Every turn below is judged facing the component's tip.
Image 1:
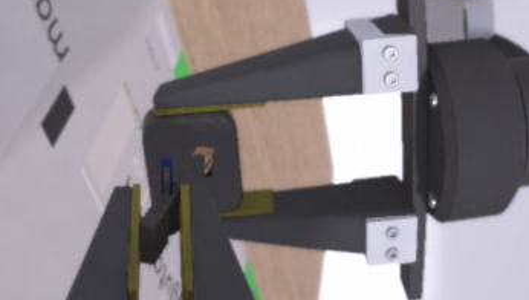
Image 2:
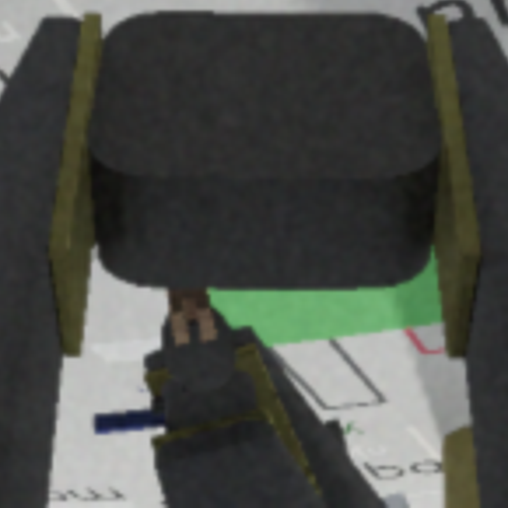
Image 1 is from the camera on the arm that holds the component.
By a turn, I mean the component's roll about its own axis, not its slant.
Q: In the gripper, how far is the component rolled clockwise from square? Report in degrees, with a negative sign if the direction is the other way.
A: 1.0

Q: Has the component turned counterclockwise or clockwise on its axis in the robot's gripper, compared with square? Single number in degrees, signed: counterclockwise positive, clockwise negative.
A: -1.0

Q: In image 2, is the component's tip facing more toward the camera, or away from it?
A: Toward
